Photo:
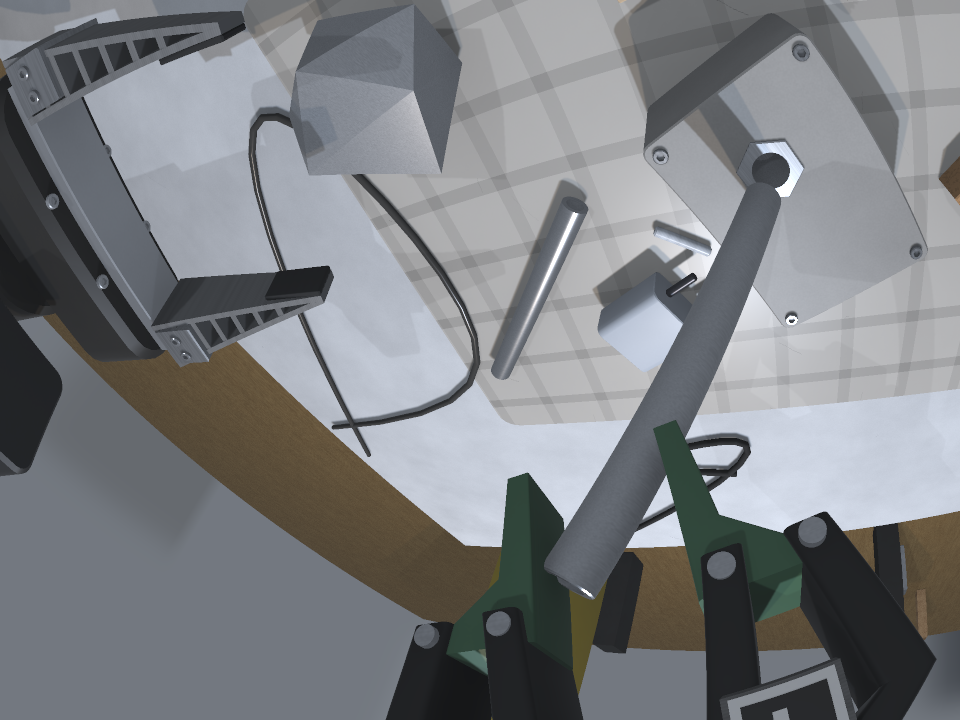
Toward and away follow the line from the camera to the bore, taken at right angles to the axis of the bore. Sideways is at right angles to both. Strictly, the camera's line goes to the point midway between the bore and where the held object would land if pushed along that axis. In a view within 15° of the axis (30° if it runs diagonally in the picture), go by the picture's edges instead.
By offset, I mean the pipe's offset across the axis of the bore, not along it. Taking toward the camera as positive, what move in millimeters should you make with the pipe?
6.2 mm
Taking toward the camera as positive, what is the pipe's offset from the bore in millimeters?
-6.2 mm
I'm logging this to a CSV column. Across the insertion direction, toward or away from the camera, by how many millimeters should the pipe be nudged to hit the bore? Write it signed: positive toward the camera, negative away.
6.2
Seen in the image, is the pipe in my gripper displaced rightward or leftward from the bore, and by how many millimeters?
Leftward, 5.8 mm
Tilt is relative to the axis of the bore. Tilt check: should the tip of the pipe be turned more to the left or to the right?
left
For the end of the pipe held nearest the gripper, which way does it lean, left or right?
left
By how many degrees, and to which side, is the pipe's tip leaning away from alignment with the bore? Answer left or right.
21 degrees, right
